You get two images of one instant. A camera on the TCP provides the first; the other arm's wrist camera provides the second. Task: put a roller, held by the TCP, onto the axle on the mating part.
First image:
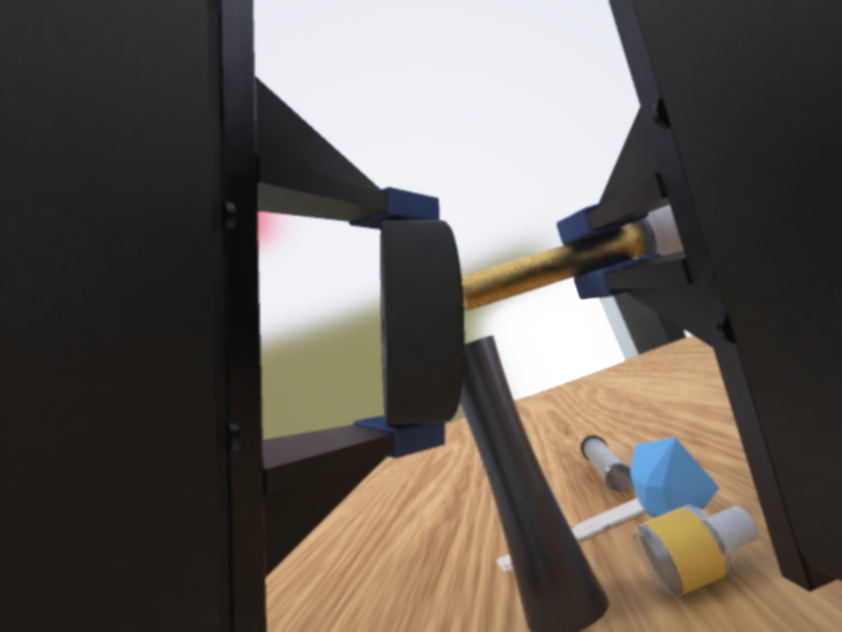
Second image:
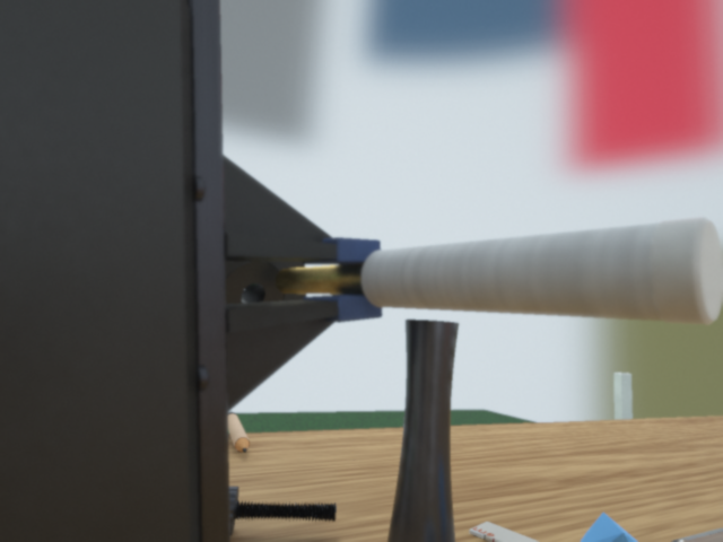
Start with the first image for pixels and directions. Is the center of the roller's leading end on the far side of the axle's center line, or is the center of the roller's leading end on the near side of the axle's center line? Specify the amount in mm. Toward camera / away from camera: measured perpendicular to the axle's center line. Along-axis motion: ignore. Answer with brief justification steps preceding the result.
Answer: The first image: leading end at (446, 320), axle at (461, 294)
The second image: leading end at (253, 295), axle at (286, 281)
Let g be the gap along the axis, d the offset away from the first image's camera, and s the offset downward in the first image
s ≈ 4.7 mm
In the first image it looks 4.9 mm out along the axis: 0.98 g + 0.18 d = 4.9
In the second image it looks 10.9 mm out along the axis: 0.52 g - 0.86 d + 0.02 s = 10.9
Solving: g = 6.6 mm, d = -8.6 mm
Final answer: near side, 8.6 mm
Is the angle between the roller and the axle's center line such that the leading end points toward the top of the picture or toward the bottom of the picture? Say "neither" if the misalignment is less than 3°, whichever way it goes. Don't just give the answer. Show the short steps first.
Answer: Leading end at (446, 320)
10 mm back along its center line: (402, 321)
If it were straight, that would be at (404, 334)
The difference has a component of 12.4 px toward the top of the picture
At about 4.52 px/mm, that's 12.4 / 4.52 = 2.7 mm
Its rear end leans asin(2.7 / 10) = 16° that way, so its leading end points toward the bottom of the picture
Final answer: down
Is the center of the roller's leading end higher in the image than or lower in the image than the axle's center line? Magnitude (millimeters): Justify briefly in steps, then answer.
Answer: Leading end at (446, 320), axle at (461, 294)
Gap along the axis ≈ 6.6 mm
Pushed straight on, it lands at (474, 312)
Its miss has a component of 20.4 px toward the bottom of the picture
Scale that way ≈ 4.29 px/mm
Offset = 20.4 / 4.29 = 4.8 mm
Final answer: lower, 4.8 mm
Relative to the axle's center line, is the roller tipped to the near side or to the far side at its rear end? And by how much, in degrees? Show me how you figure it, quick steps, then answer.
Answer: If it were straight, the roller would be seen about 82° from end-on
It's seen about 81° from end-on
Its rear end leans 82 - 81 = 1° to the near side, so its leading end points to the far side
Final answer: near side, 1°
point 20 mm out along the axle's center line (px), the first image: (382, 319)
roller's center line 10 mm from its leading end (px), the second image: (240, 287)
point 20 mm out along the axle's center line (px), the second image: (258, 281)
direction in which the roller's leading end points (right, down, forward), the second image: [0.65, 0.25, -0.72]
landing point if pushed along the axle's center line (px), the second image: (263, 295)
